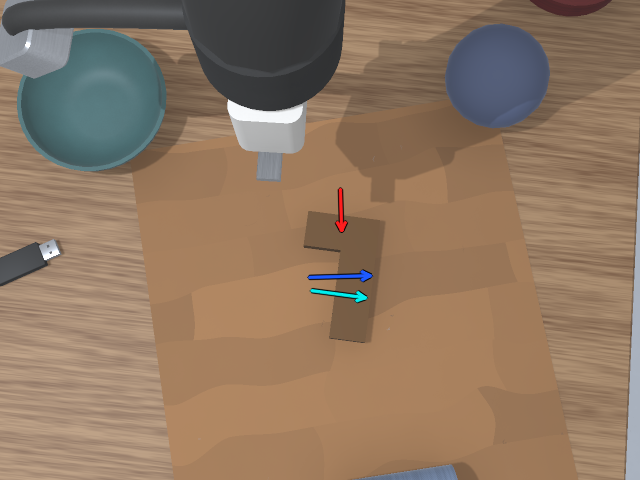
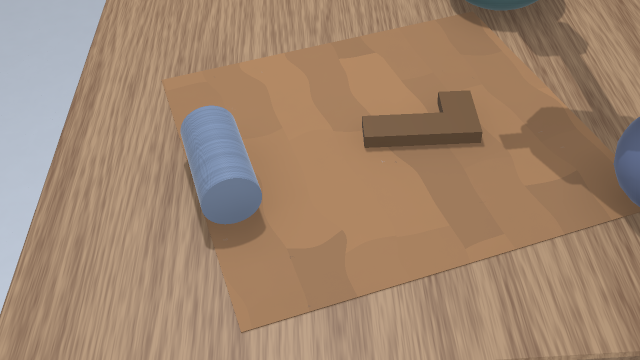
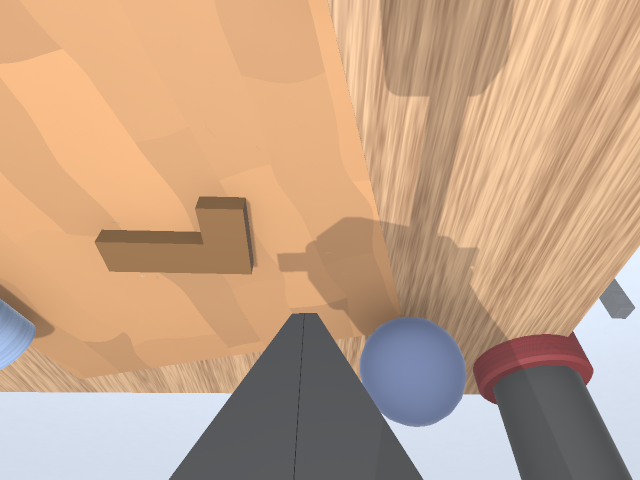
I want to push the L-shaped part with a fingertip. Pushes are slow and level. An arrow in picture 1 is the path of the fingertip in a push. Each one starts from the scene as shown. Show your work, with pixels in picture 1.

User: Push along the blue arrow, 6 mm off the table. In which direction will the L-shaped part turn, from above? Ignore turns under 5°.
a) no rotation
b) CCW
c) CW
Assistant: Center of mass: (347, 268)
Path: (309, 277) to (370, 275)
Looking along the push, its line passes 6 mm right of the center of mass.
Pushing on the right turns it counterclockwise.
Answer: b

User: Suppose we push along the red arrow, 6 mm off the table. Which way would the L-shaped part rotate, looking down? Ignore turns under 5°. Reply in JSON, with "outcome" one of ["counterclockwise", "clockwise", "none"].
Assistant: Center of mass: (347, 268)
Path: (340, 189) to (341, 230)
Looking along the push, its line passes 3 mm right of the center of mass.
That leaves almost no lever to turn it.
Answer: {"outcome": "none"}
